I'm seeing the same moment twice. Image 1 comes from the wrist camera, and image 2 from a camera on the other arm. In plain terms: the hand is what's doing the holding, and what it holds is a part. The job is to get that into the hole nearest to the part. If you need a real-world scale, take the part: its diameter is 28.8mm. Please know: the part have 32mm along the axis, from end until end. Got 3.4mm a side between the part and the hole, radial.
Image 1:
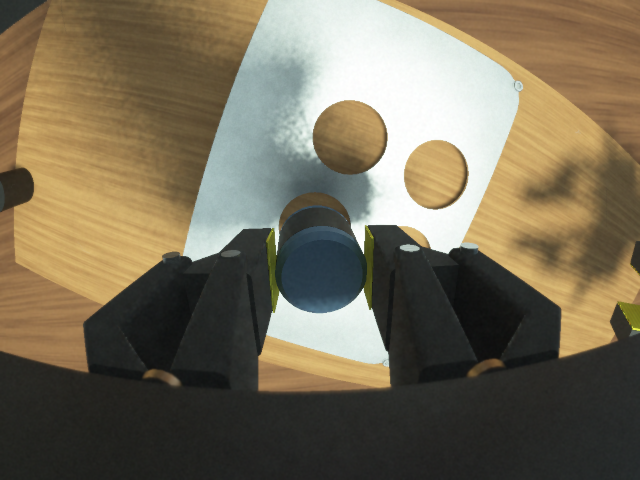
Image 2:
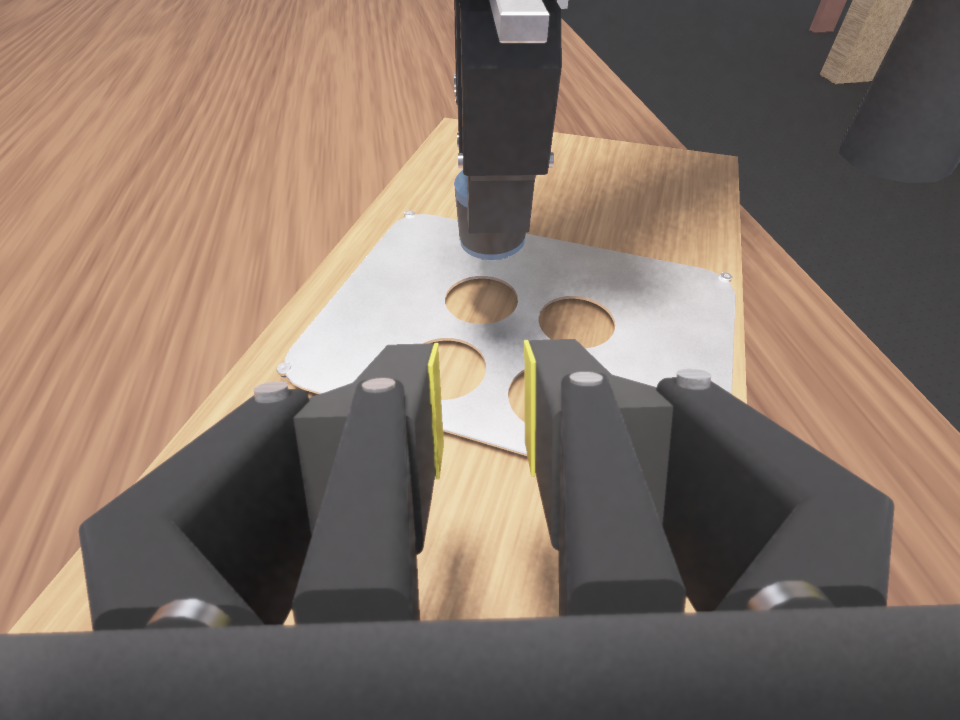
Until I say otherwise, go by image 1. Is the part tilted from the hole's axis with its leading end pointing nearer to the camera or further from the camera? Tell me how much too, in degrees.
3° nearer
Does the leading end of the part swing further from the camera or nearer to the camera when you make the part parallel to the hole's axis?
further
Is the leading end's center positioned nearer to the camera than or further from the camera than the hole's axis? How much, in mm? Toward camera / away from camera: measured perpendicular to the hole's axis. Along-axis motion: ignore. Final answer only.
5 mm nearer
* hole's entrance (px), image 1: (314, 228)
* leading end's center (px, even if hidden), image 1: (315, 239)
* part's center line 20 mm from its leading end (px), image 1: (319, 261)
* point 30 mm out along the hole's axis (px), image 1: (315, 249)
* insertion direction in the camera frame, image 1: [-0.03, -0.32, 0.95]
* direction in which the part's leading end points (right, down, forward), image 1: [-0.07, -0.36, 0.93]
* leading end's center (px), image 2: (492, 242)
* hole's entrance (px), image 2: (481, 298)
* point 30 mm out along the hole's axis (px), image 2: (481, 247)
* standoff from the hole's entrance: 33 mm
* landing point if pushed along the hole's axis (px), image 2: (491, 298)
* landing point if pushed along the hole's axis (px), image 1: (314, 217)
